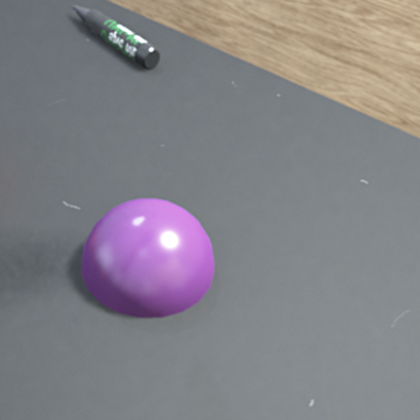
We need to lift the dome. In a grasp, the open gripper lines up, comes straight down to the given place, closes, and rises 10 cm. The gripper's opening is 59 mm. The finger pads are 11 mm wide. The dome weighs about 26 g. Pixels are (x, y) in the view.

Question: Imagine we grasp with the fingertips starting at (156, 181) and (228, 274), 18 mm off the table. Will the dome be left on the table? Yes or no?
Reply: Yes
